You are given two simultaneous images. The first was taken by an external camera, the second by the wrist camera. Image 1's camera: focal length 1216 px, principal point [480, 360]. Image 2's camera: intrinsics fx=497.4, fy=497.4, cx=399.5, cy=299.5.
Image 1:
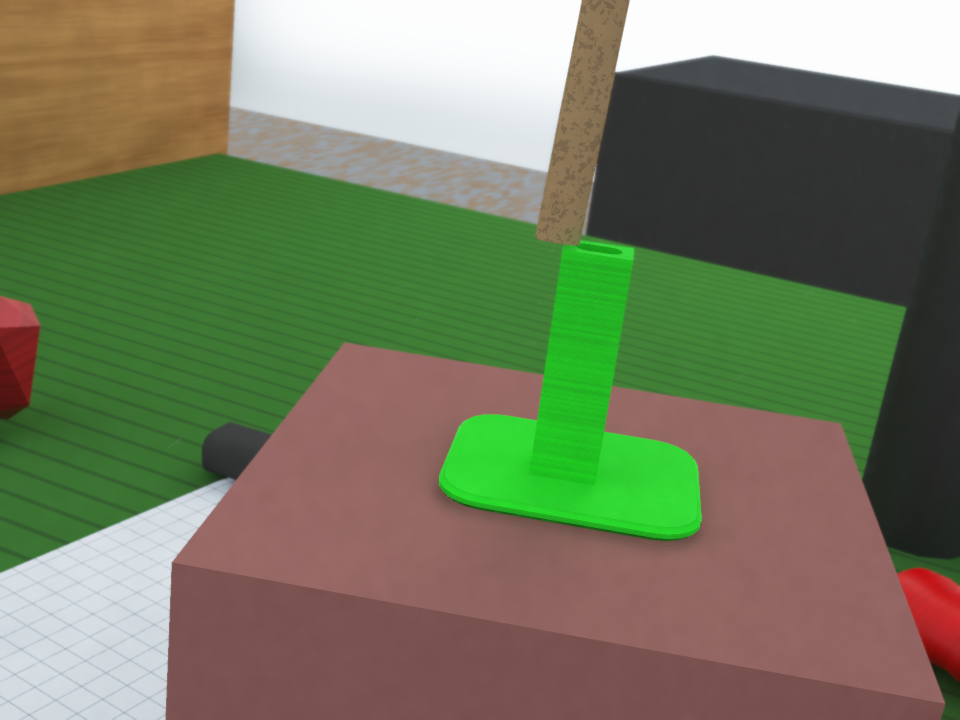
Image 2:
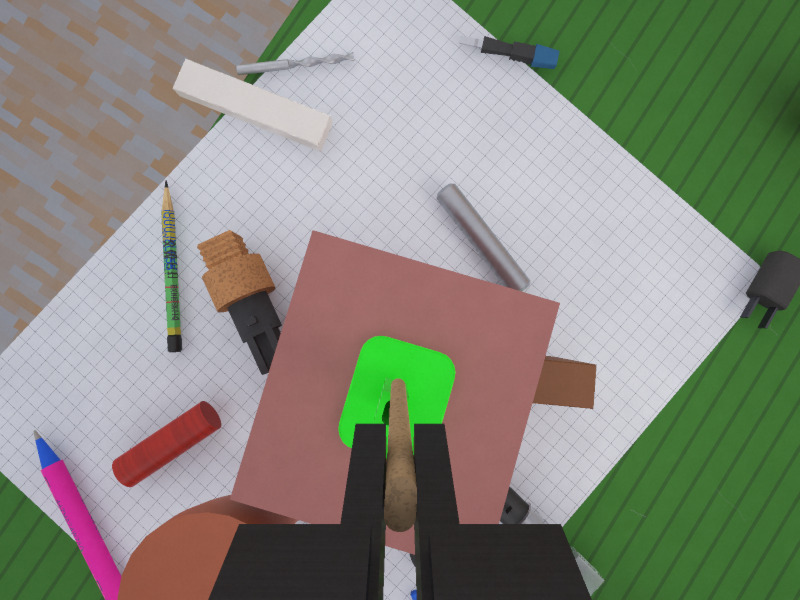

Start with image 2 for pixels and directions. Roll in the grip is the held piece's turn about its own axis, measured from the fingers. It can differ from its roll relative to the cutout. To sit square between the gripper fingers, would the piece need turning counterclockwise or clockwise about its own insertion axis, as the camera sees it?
Counterclockwise
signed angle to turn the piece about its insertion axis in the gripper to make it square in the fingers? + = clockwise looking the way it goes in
-4°
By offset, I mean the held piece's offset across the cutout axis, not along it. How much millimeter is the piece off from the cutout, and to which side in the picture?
2.2 mm to the right
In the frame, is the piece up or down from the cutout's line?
It's up from the line in the frame.
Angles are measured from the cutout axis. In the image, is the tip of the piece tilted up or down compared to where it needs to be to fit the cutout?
up
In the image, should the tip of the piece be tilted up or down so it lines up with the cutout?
down
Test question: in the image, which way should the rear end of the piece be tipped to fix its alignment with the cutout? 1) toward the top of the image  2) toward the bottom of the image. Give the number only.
1
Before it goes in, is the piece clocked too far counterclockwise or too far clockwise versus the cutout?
counterclockwise
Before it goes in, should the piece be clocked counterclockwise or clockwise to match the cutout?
clockwise
